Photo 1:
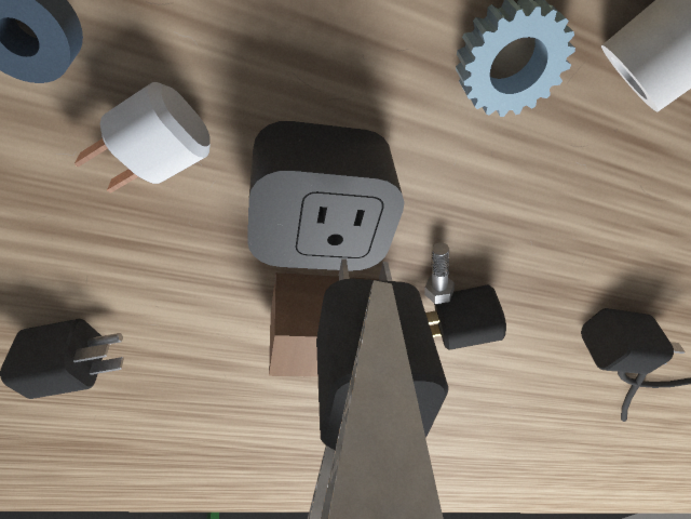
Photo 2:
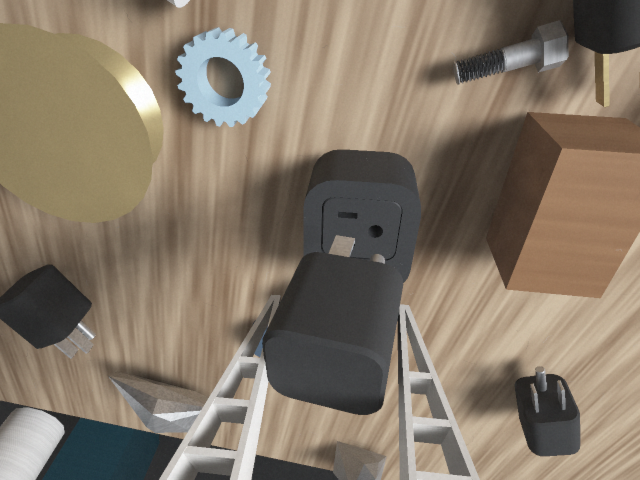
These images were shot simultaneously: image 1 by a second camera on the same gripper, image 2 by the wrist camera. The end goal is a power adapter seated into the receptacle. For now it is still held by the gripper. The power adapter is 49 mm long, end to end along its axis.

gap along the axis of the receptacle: 23 mm
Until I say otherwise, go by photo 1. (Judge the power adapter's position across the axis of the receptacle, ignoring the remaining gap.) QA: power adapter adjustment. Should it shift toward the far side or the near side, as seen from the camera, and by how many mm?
Near side, 2 mm
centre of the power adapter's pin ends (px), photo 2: (360, 255)
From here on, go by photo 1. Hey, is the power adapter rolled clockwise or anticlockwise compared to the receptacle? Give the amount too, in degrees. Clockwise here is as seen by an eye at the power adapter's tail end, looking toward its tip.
anticlockwise, 1 deg
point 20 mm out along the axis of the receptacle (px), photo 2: (358, 262)
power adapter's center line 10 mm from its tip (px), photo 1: (363, 302)
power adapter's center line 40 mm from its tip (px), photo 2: (330, 349)
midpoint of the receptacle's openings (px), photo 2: (360, 230)
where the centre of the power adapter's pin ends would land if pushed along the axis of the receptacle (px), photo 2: (361, 218)
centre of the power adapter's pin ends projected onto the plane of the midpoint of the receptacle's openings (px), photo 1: (352, 229)
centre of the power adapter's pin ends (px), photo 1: (360, 280)
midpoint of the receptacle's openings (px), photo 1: (338, 227)
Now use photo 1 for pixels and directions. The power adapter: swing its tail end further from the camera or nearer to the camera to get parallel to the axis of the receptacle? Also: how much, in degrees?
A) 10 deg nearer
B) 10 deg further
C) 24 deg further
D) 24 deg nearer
B
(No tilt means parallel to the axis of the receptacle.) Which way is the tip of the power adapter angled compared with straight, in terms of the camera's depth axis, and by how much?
Away from the camera, 10°
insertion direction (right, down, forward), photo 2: [0.11, -0.58, 0.81]
